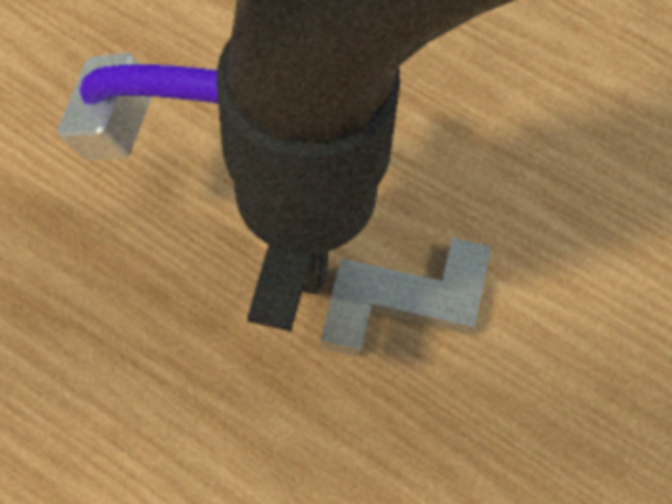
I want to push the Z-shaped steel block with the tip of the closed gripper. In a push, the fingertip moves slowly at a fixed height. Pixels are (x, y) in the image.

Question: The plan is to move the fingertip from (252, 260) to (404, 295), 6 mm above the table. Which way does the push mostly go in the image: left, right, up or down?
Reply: right

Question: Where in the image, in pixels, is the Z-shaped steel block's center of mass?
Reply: (406, 296)

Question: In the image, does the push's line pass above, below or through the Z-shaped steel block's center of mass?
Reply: Through it

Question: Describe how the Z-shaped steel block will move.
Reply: It slides along with almost no turn.
